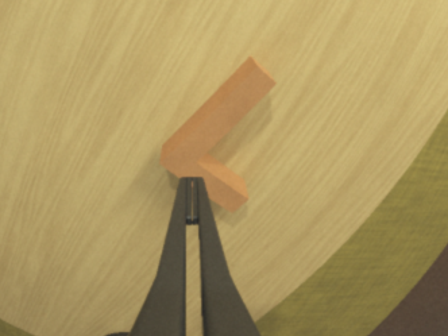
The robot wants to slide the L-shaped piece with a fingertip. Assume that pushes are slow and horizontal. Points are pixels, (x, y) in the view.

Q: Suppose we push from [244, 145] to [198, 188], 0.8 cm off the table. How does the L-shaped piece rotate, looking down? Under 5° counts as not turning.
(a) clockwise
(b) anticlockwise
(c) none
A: a
